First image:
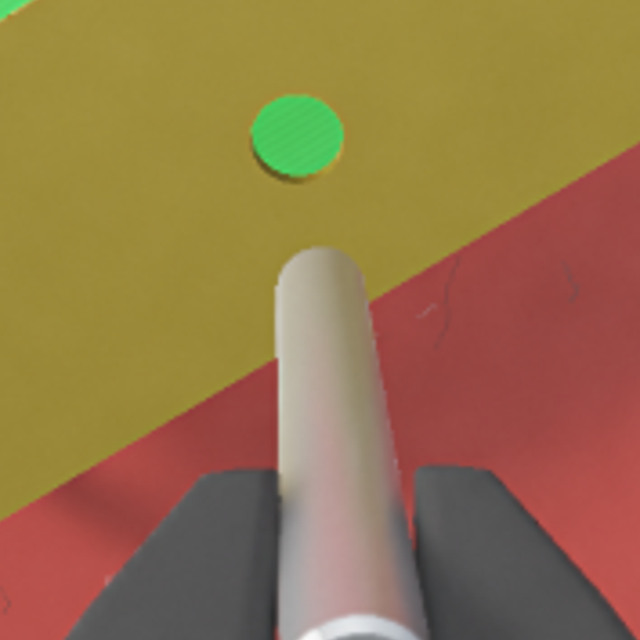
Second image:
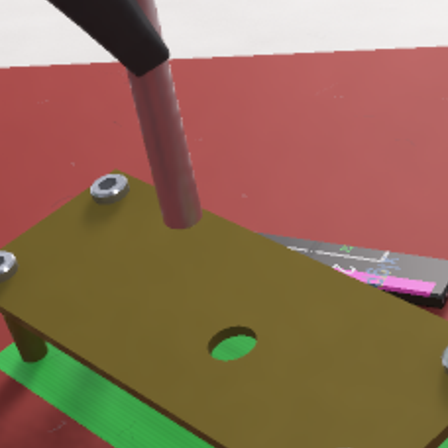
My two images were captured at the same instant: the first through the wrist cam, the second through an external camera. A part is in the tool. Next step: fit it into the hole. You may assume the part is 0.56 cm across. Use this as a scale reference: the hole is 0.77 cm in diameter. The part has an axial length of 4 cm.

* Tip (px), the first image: (320, 287)
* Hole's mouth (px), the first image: (297, 139)
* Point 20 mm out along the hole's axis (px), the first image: (288, 237)
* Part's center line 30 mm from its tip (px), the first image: (345, 544)
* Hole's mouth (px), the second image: (232, 343)
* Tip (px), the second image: (183, 218)
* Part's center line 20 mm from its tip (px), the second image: (155, 100)
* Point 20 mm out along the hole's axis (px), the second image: (198, 240)
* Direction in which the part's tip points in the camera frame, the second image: [0.16, 0.78, 0.60]
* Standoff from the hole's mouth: 25.8 mm
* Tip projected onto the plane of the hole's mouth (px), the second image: (228, 354)
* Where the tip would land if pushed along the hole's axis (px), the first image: (325, 150)
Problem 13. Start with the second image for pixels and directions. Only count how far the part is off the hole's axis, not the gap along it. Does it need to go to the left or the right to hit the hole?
right
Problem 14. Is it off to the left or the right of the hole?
left
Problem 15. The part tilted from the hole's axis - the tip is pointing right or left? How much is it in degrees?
Left, 4 deg
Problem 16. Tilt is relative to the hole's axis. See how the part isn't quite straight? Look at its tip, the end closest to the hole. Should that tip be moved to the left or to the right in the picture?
Right
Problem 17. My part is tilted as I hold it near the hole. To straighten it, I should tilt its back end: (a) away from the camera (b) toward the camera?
a
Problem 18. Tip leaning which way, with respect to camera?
Away from the camera.
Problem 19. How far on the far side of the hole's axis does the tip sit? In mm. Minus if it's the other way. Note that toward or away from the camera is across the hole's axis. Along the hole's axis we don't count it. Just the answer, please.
-2.3
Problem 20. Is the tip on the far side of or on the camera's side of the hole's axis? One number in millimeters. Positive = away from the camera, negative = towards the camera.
-2.3
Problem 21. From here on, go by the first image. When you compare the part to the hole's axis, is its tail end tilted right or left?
Right
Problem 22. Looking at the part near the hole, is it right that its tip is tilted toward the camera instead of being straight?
No
